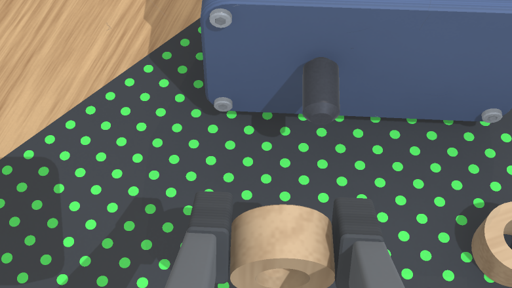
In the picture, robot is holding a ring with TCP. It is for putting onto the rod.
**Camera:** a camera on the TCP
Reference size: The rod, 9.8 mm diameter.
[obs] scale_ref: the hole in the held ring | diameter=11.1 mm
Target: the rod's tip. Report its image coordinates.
(321, 119)

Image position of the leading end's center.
(281, 227)

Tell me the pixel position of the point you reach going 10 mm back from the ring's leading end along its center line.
(282, 271)

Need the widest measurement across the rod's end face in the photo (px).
22

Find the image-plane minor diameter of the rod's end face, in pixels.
12

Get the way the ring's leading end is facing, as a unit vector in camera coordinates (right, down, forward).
[0.02, -0.86, 0.51]

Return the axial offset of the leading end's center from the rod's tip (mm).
39.6

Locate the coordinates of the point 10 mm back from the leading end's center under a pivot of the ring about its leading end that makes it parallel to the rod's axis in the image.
(279, 272)

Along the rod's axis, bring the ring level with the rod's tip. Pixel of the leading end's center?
(284, 74)

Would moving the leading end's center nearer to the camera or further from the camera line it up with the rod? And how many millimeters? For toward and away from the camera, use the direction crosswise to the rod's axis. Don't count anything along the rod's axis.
19.9 mm further

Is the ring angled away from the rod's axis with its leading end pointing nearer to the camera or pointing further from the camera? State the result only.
further

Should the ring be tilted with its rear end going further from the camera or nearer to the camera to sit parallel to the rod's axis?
further

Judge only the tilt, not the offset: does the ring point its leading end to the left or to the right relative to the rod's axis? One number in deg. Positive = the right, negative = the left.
-3

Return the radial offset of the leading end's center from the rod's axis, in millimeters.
21.9
